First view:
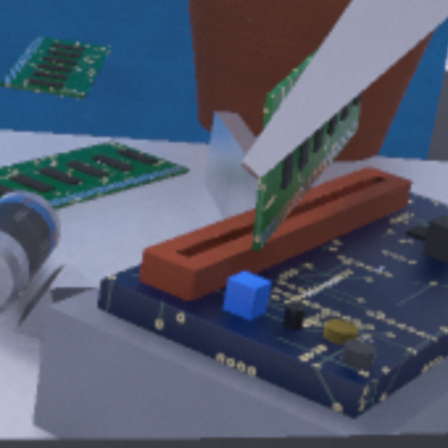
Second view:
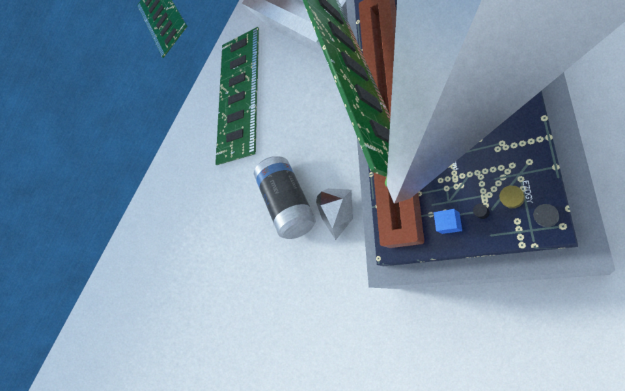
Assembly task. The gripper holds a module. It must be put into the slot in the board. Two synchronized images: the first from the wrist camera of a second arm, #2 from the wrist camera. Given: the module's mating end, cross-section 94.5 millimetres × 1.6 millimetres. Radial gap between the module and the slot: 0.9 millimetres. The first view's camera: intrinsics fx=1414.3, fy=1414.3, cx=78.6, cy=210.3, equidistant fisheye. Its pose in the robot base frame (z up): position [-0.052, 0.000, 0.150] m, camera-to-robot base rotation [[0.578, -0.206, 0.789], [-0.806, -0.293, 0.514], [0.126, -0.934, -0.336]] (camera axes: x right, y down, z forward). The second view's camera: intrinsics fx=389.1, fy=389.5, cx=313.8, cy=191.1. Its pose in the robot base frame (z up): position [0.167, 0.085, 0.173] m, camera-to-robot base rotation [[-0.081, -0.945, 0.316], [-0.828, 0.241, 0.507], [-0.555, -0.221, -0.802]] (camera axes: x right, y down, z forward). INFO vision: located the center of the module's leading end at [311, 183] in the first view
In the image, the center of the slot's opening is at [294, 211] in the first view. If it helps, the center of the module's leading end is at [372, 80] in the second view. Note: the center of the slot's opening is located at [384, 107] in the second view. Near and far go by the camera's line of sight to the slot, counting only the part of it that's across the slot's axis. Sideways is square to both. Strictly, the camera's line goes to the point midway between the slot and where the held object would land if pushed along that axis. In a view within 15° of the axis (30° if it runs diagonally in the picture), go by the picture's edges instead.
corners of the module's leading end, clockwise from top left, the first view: [349, 132], [355, 133], [261, 248], [254, 246]
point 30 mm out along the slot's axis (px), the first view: [316, 91]
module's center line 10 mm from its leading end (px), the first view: [315, 145]
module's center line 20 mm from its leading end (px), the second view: [345, 60]
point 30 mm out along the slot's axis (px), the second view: [346, 70]
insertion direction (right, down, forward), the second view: [0.56, 0.22, 0.80]
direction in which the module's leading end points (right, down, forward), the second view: [0.58, 0.13, 0.80]
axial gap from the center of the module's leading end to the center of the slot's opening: 5 mm
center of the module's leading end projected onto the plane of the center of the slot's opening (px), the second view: [377, 85]
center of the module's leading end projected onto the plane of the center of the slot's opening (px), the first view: [307, 201]
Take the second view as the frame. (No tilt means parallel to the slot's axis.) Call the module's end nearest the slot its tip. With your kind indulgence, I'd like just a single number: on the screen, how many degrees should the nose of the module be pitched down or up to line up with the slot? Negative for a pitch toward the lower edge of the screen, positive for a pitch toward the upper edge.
-5°
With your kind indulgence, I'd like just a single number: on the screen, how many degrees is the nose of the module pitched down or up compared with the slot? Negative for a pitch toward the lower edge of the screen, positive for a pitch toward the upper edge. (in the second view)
+5°
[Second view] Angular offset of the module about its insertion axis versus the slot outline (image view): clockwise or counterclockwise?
counterclockwise
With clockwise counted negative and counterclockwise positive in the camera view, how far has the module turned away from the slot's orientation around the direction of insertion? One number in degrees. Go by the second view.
+15°
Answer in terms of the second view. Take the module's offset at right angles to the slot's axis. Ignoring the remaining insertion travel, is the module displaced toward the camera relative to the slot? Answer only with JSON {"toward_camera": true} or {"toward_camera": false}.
{"toward_camera": false}
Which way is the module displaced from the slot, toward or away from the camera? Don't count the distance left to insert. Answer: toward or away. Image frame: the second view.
away
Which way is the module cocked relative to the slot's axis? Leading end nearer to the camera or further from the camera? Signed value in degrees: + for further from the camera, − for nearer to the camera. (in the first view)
+3
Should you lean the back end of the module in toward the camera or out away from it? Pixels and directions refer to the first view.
away
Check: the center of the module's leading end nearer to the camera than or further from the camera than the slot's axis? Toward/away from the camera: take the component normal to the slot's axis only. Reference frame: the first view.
further
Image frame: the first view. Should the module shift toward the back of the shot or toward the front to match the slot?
Toward the front
